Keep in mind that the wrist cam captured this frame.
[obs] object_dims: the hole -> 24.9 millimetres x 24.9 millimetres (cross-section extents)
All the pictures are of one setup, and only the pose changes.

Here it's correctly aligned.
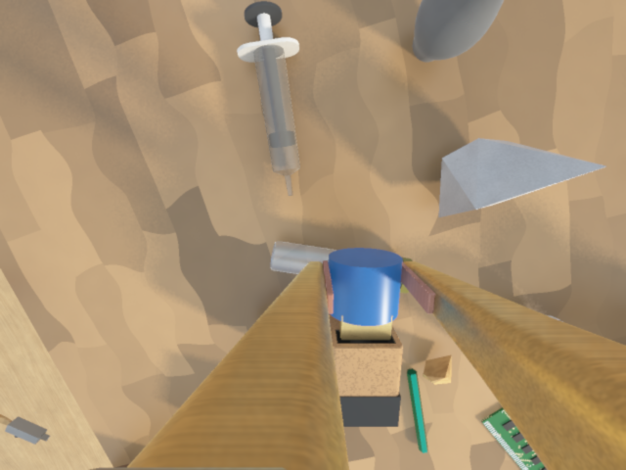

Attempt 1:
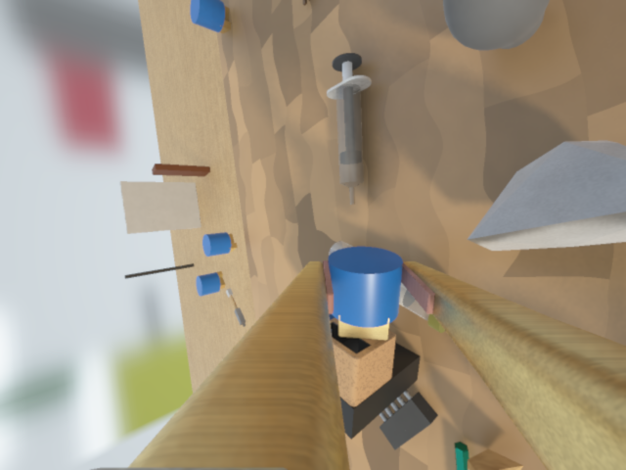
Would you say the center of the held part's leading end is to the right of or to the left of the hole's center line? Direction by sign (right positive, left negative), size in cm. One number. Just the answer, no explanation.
0.4

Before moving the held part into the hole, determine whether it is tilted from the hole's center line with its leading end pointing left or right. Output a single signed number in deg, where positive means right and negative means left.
2

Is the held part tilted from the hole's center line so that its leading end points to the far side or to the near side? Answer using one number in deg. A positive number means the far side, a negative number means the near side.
9

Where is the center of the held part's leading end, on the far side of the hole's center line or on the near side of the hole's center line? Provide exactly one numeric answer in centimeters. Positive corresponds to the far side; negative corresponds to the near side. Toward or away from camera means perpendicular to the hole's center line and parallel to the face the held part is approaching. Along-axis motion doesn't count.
-0.2
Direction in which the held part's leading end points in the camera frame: [0.04, 0.94, 0.34]

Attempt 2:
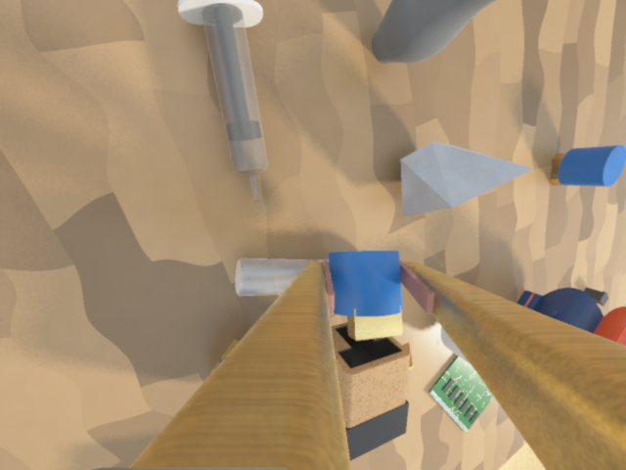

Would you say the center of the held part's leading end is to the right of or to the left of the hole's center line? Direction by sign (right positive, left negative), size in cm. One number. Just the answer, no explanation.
0.3

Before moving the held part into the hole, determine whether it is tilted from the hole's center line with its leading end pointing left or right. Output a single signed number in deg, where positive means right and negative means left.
5

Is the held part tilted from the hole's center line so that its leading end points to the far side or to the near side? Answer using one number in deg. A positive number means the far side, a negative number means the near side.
-18

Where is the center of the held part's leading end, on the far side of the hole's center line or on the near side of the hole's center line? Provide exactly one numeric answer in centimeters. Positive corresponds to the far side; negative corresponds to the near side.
0.2
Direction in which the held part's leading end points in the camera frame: [0.02, 0.99, -0.10]

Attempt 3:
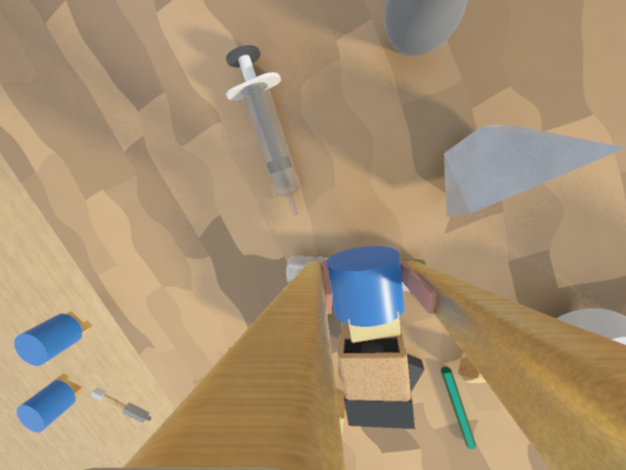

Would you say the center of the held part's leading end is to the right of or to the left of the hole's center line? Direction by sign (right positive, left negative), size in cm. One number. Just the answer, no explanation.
0.1

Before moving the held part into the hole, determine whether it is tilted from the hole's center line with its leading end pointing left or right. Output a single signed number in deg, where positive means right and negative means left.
0

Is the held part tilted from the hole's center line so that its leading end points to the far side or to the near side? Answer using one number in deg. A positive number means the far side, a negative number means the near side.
0

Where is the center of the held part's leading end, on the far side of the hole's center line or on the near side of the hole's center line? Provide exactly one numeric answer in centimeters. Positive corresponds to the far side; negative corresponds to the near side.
-0.3
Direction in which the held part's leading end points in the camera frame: [0.17, 0.95, 0.26]

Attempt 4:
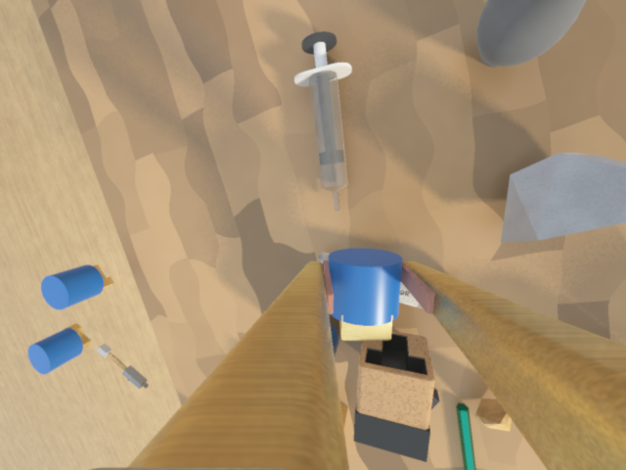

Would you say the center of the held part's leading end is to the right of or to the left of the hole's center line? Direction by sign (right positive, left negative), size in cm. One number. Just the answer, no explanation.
-1.6

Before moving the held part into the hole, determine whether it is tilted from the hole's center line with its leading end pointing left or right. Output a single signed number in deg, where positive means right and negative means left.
0

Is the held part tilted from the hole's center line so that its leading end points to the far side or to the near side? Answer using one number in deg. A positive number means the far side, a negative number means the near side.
-1

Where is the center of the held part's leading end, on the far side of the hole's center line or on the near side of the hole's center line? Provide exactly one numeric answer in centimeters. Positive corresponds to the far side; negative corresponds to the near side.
0.0
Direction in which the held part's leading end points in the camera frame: [0.00, 0.98, 0.22]

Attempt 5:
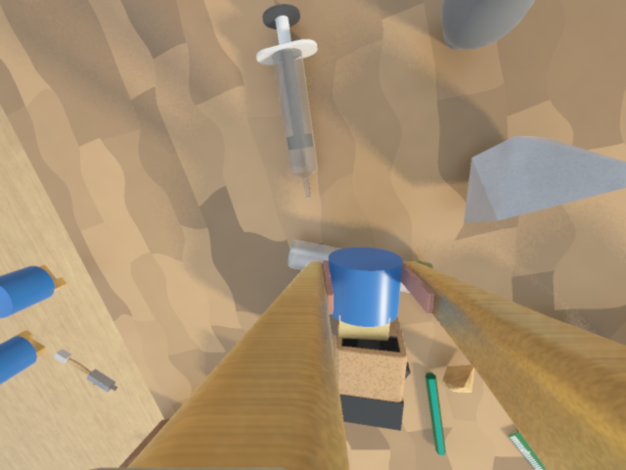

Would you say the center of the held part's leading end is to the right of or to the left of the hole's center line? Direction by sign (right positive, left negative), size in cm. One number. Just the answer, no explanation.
-0.4

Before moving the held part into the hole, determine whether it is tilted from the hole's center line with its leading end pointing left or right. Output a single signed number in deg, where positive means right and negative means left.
0

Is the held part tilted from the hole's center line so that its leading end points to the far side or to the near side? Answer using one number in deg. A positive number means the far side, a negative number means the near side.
0

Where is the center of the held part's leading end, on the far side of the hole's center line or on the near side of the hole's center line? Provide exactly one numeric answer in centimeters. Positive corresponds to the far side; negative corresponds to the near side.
0.0
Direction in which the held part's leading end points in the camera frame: [0.01, 0.96, 0.29]

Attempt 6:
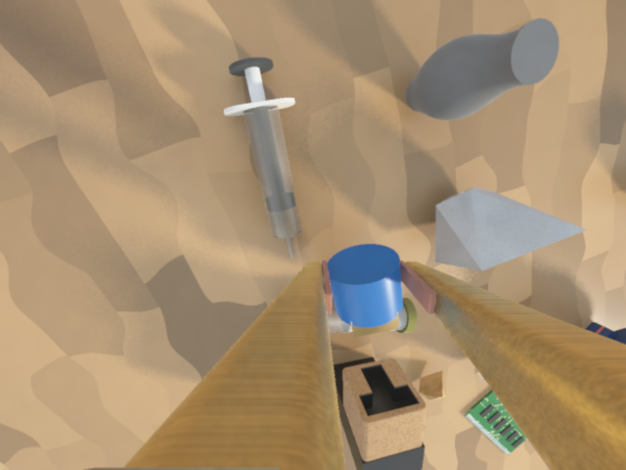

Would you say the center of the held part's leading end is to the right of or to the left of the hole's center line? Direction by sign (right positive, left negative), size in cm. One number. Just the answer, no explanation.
-0.7

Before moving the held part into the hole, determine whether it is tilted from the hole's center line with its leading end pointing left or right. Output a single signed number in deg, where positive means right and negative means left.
7

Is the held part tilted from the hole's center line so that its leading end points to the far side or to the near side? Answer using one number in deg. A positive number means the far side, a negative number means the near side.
15

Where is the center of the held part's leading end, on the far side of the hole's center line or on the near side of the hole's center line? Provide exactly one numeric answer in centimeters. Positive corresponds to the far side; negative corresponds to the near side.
1.3
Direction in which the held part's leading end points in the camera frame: [0.22, 0.84, 0.50]

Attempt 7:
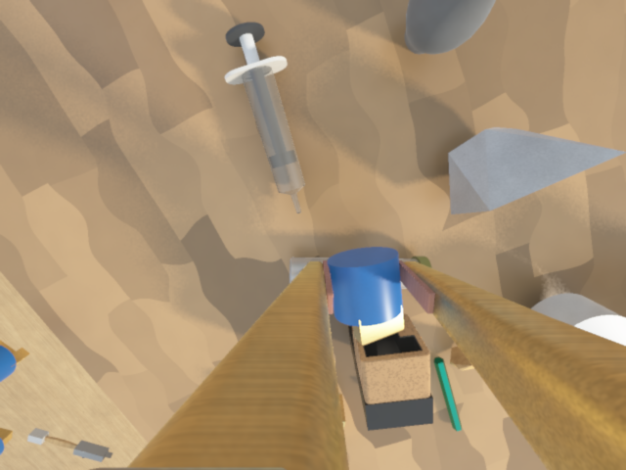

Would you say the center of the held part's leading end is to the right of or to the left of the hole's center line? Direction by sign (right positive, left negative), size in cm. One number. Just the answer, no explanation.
-0.7

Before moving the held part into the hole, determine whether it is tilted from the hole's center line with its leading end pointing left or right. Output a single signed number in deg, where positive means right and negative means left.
1

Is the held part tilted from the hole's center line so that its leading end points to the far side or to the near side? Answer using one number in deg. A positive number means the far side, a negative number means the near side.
-7

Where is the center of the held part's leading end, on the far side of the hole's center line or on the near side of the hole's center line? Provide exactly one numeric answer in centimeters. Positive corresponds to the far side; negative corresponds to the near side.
-0.4
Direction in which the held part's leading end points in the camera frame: [0.14, 0.97, 0.18]
